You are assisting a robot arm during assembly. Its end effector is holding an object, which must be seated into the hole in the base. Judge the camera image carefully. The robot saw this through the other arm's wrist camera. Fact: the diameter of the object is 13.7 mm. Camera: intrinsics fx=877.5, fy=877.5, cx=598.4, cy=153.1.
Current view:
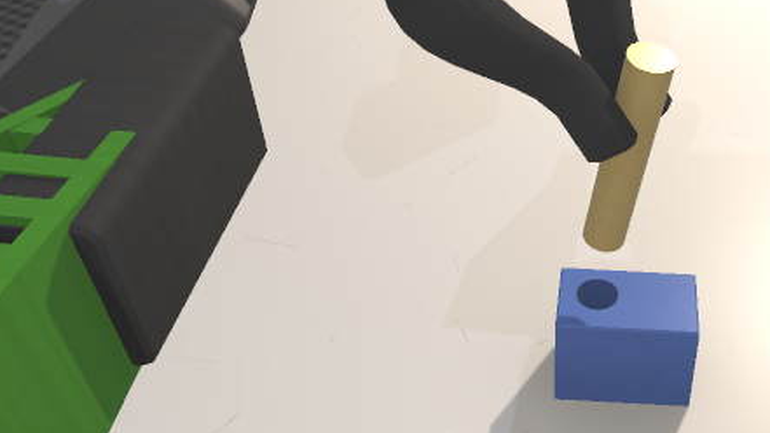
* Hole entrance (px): (597, 294)
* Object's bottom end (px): (603, 236)
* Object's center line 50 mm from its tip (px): (635, 117)
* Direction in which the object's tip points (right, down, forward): [-0.18, 0.74, 0.65]
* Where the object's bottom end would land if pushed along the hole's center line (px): (601, 280)
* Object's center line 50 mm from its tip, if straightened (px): (610, 105)

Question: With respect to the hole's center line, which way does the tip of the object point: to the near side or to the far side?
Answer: Far side

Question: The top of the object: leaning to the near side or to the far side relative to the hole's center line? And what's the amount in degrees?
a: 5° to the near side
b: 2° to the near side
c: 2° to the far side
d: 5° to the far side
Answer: a

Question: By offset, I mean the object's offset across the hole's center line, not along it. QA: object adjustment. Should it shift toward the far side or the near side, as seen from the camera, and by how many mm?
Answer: Near side, 6.2 mm

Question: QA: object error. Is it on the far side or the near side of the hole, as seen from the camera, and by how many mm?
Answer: Far side, 6.2 mm
